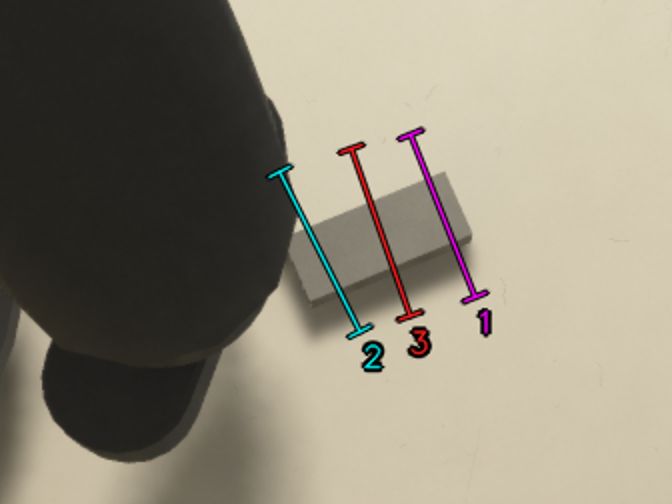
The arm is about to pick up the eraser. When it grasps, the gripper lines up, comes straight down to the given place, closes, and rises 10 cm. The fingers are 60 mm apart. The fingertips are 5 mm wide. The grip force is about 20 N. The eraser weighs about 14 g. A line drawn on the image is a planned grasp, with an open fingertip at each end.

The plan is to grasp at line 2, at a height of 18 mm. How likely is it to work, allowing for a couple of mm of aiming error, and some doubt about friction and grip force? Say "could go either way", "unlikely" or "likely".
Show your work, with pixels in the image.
Open fingertips: (279, 171) and (359, 331)
Way in: clear.
Between the pads: nothing. They close 5 mm short of it.
Answer: unlikely
